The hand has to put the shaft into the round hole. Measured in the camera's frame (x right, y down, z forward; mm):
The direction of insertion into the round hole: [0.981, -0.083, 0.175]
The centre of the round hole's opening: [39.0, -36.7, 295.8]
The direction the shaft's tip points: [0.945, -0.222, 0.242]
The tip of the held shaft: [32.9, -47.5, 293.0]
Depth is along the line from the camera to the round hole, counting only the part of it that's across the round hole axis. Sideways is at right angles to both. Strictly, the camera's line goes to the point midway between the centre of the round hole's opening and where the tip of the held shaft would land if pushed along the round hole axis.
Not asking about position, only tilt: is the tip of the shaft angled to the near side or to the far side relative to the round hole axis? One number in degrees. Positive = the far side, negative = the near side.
+5
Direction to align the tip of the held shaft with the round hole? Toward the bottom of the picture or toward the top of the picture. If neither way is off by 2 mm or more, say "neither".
Down
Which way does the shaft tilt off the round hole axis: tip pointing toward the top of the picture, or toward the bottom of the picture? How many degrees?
Up, 7°
